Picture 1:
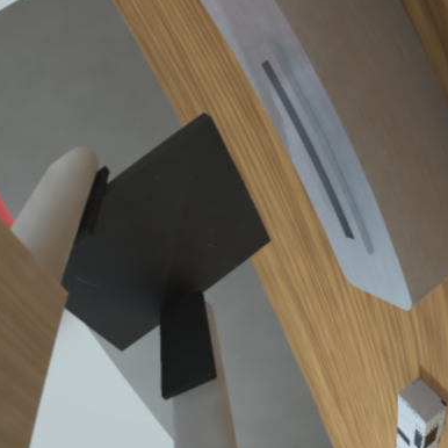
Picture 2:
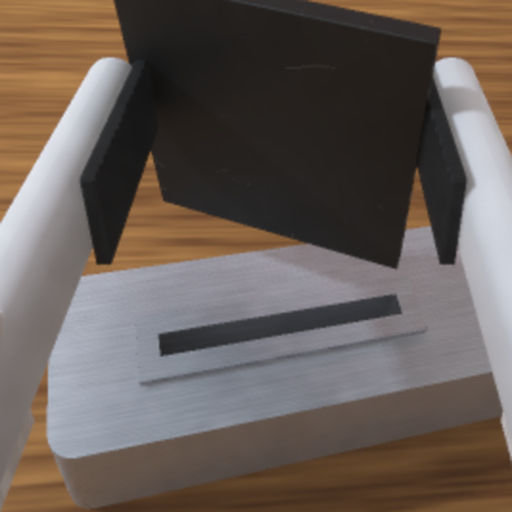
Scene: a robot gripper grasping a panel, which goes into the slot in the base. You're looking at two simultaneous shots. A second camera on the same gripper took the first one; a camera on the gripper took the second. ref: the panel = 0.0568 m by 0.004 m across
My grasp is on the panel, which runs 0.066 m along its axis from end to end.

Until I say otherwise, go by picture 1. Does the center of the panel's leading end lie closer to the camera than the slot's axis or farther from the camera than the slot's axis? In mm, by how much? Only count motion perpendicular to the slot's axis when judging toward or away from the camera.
Farther, 14.0 mm

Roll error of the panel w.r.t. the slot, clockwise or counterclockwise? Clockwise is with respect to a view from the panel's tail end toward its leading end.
Clockwise

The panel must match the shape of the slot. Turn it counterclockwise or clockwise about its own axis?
Counterclockwise

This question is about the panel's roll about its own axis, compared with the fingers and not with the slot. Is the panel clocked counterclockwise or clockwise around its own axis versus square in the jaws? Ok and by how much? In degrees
Clockwise, 19 deg

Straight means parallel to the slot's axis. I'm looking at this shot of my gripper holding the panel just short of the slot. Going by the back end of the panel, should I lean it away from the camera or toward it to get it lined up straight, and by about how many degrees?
Toward the camera, 3°

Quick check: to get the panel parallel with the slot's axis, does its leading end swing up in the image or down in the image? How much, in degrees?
Down, 6 deg

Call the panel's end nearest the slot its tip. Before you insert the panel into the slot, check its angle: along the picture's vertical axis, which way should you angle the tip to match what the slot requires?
Down

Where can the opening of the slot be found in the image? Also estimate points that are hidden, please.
[311, 152]

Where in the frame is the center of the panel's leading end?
[243, 184]

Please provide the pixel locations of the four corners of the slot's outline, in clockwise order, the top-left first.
[260, 64], [267, 59], [355, 239], [346, 237]

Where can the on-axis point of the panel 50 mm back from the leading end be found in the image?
[113, 281]

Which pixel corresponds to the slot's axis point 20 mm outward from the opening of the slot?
[255, 185]

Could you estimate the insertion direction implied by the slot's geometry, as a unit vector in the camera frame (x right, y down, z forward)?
[0.86, -0.51, 0.02]

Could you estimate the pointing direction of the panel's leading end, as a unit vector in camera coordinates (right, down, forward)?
[0.80, -0.60, -0.03]

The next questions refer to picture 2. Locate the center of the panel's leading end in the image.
[278, 227]

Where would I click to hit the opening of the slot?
[284, 323]

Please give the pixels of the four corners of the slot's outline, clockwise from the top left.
[158, 333], [395, 293], [402, 313], [160, 356]

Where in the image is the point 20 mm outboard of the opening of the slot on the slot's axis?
[294, 281]

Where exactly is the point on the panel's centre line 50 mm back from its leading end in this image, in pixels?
[270, 70]

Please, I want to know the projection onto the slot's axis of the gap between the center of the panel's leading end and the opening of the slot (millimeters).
19.2 mm

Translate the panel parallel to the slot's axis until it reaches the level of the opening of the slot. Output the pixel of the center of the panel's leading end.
[271, 269]

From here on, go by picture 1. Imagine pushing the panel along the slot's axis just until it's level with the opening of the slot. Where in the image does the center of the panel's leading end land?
[292, 155]

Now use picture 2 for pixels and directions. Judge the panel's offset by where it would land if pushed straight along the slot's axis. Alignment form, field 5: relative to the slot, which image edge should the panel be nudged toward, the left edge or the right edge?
Right edge
